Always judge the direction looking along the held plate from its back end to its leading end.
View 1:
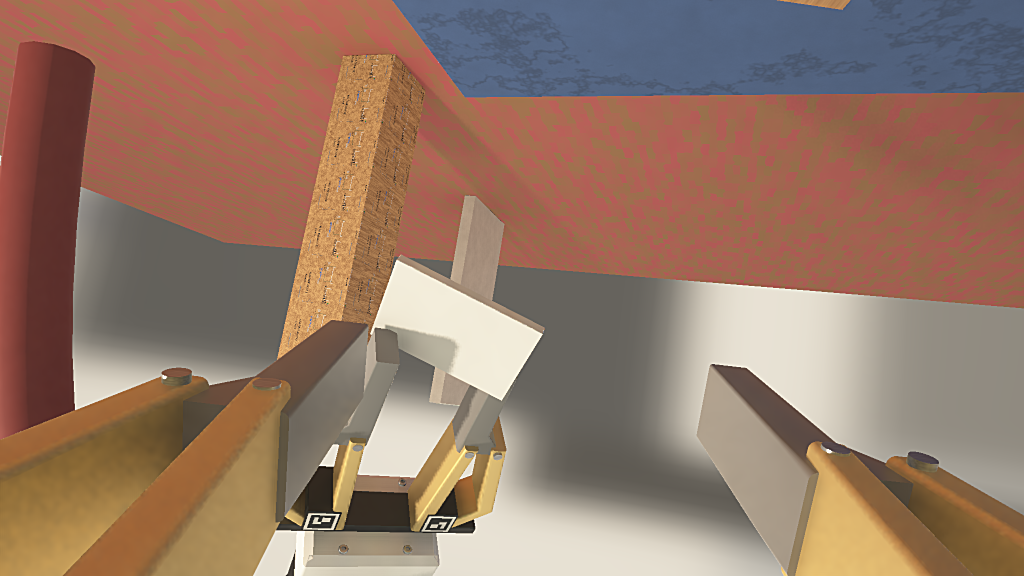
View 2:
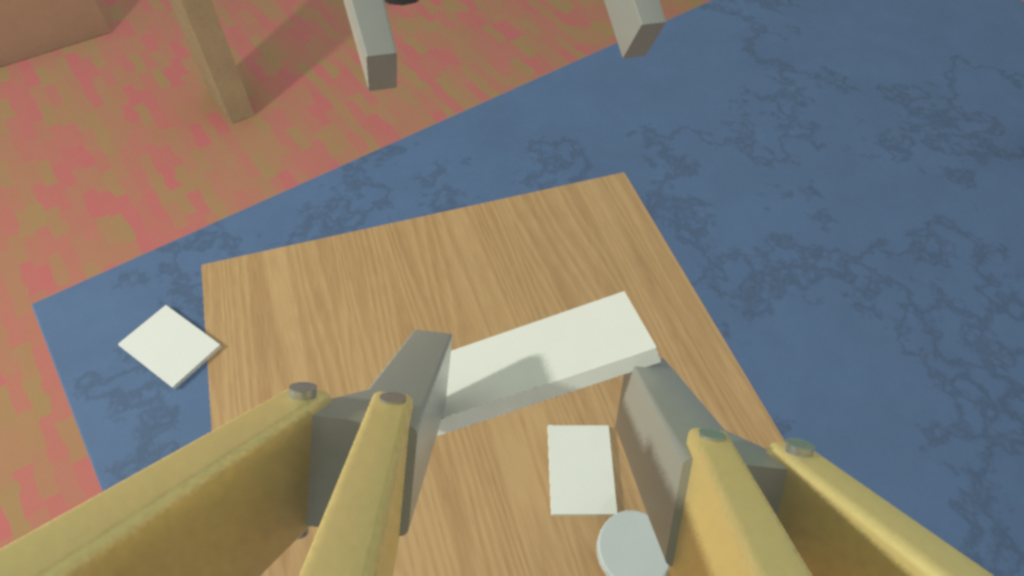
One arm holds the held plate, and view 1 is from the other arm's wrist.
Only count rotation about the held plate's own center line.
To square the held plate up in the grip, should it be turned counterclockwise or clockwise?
Clockwise
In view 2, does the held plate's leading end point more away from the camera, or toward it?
Away
